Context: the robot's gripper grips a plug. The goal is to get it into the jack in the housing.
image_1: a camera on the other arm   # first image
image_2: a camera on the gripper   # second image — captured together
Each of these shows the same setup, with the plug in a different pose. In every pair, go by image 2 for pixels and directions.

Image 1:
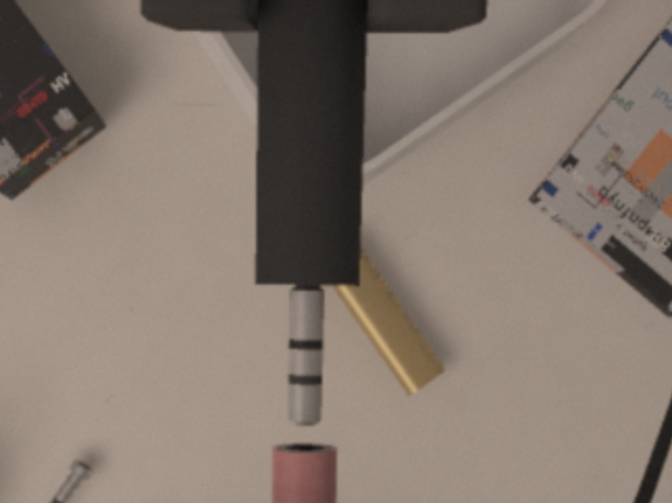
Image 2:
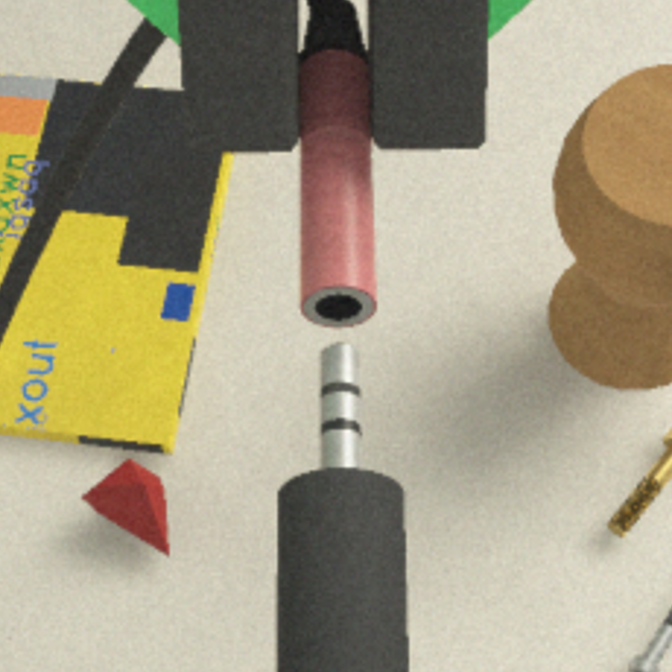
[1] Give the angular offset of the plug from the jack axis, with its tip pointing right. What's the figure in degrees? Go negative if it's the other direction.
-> 1

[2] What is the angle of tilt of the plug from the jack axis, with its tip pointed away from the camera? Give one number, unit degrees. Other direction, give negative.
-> 0

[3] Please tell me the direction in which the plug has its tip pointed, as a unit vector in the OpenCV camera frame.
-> [-0.01, -0.92, 0.39]

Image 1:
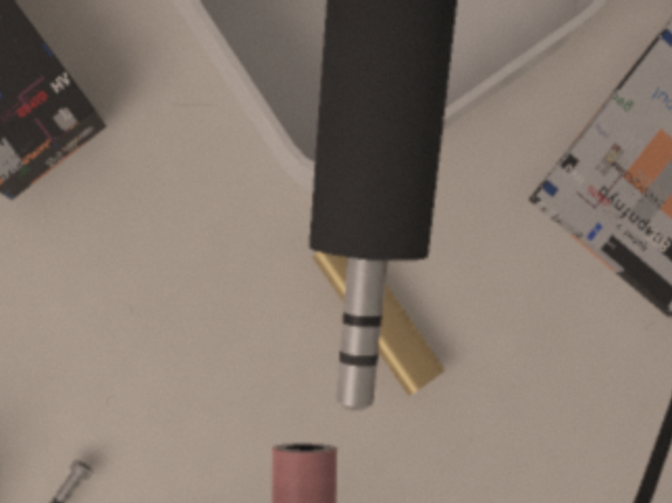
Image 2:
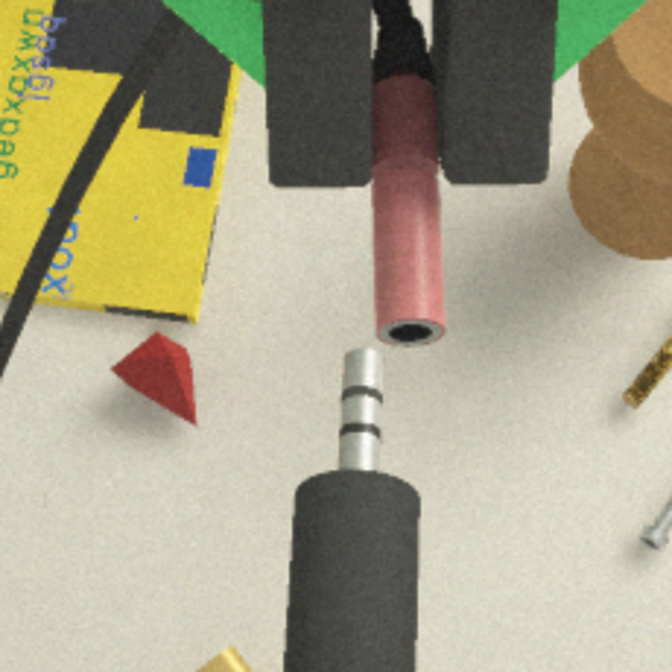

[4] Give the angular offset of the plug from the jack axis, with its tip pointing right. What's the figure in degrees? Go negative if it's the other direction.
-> 3

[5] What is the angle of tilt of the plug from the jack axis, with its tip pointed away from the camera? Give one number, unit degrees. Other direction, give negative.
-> 9

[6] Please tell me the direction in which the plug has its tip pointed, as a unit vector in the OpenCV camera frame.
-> [0.04, -0.91, 0.41]

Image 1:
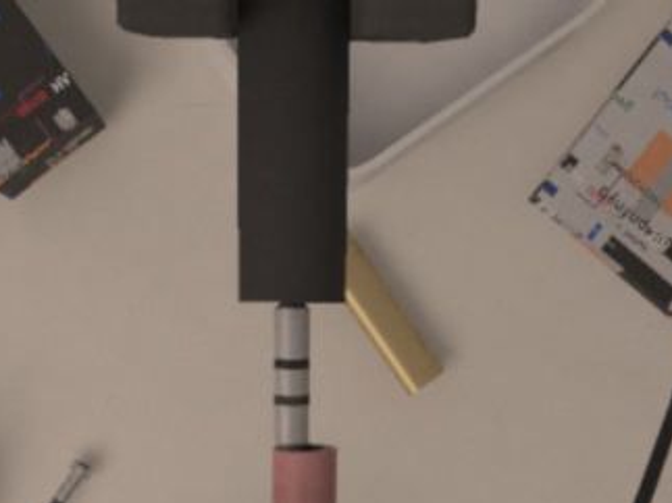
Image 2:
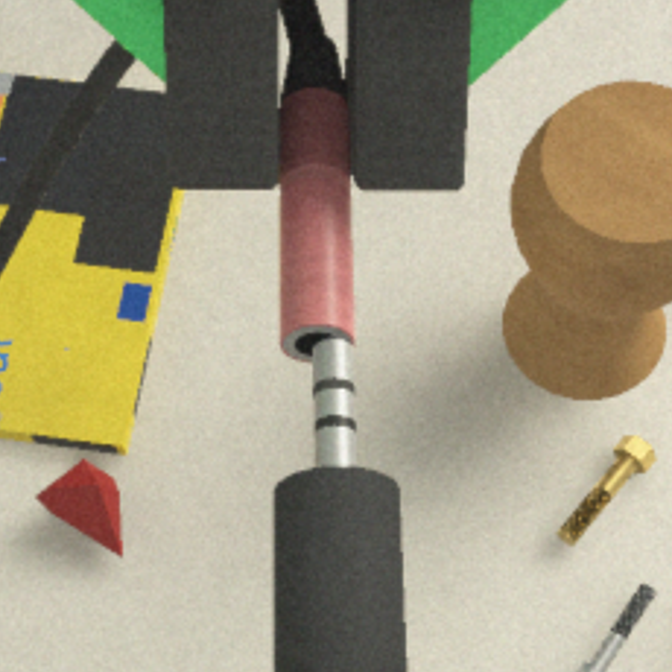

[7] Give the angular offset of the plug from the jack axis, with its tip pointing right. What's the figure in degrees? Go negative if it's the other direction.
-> 0

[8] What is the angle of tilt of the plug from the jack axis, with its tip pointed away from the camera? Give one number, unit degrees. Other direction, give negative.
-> -1

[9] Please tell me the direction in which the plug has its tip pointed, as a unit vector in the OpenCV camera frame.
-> [-0.02, -0.93, 0.37]
